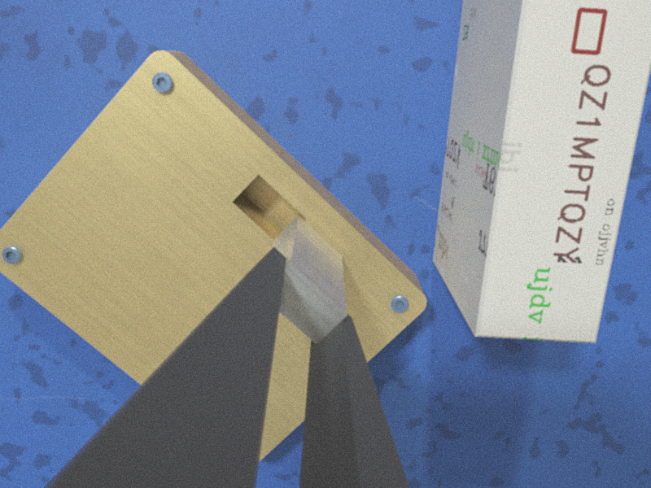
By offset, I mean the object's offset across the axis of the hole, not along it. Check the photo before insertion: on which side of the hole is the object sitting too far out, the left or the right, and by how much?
The right, 10.0 mm

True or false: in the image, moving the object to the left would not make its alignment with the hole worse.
True

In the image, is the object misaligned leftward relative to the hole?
No

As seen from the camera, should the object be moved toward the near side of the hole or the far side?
near

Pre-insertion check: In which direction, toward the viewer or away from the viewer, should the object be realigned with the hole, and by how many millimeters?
Toward the viewer, 6.9 mm
